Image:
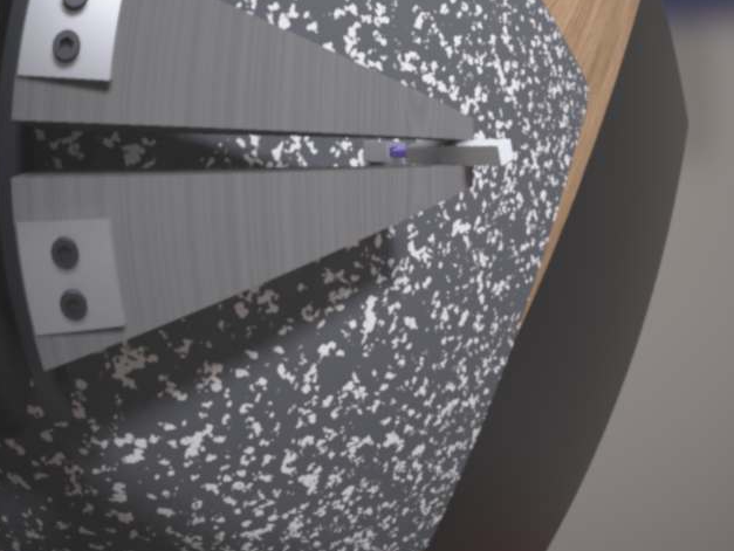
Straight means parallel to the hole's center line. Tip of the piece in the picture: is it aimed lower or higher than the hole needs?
lower

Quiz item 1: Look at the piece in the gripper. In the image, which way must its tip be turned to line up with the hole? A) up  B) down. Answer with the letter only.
A

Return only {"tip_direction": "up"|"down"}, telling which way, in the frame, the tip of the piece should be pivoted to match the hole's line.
{"tip_direction": "up"}

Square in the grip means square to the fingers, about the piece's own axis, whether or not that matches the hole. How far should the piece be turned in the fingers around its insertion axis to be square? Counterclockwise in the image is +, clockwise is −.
-17°

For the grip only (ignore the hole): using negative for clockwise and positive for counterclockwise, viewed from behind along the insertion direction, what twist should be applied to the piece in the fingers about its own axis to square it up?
-17°

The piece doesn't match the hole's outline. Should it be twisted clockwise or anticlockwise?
clockwise
